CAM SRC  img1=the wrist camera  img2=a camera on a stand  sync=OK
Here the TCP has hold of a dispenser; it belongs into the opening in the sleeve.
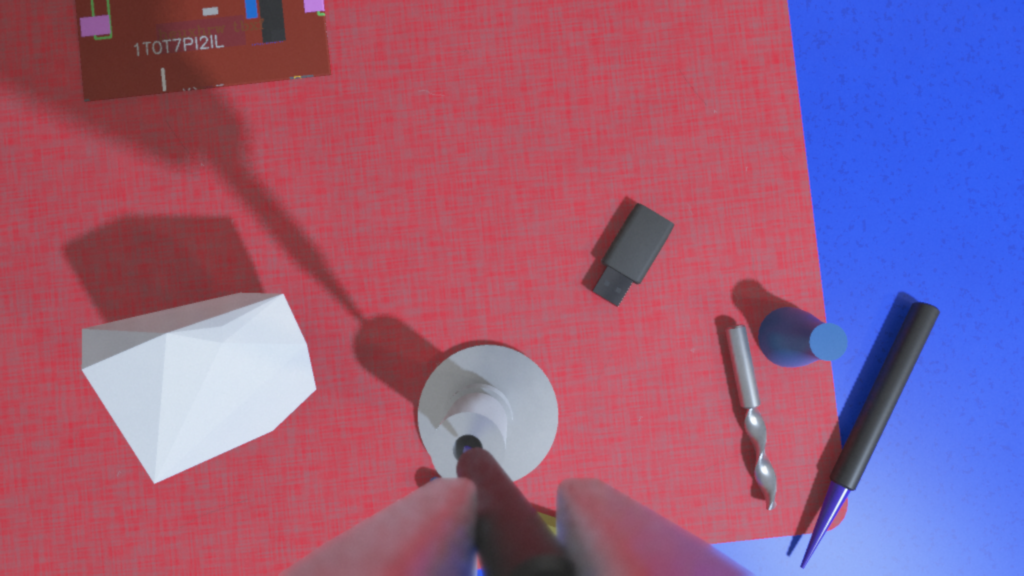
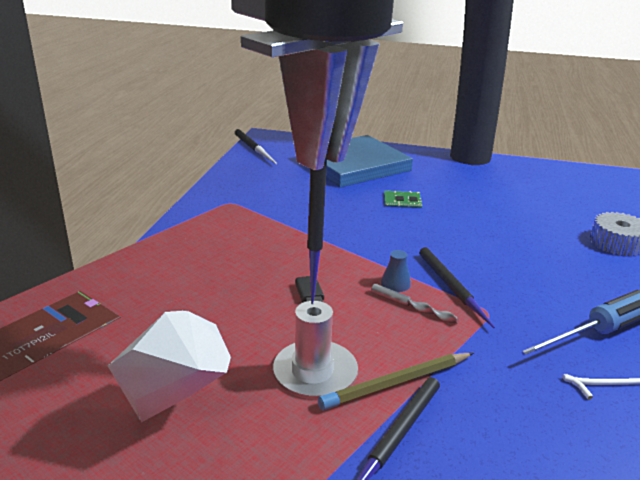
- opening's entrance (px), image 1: [467, 449]
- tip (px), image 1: [466, 448]
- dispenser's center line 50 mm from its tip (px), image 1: [481, 479]
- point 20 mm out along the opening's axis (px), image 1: [461, 469]
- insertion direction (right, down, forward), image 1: [0.00, 0.03, 1.00]
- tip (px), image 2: [312, 303]
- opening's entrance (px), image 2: [314, 311]
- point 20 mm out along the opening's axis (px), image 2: [314, 284]
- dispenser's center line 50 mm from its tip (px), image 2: [315, 226]
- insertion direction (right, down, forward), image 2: [-0.03, 0.87, 0.49]
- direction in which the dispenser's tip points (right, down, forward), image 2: [-0.04, 0.95, 0.30]
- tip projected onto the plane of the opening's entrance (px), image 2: [312, 310]
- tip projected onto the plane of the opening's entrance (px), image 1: [467, 444]

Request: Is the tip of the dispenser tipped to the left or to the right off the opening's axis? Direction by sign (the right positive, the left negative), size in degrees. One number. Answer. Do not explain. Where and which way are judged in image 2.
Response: -1

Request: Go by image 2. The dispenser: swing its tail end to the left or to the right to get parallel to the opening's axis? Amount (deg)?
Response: left, 1 degree

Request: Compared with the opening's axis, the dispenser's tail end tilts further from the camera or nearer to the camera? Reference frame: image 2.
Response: further

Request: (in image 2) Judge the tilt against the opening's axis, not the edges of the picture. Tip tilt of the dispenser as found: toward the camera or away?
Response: As found, the tip is tilted 12° toward the camera.

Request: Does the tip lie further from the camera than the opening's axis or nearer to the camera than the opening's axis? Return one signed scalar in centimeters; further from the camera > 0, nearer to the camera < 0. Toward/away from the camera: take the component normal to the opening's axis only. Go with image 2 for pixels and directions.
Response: 0.1

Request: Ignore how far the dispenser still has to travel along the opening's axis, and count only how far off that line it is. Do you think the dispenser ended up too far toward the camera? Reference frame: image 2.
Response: No

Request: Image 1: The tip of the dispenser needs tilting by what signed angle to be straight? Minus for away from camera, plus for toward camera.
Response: +10°

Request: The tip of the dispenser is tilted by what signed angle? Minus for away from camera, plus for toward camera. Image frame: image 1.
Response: -10°
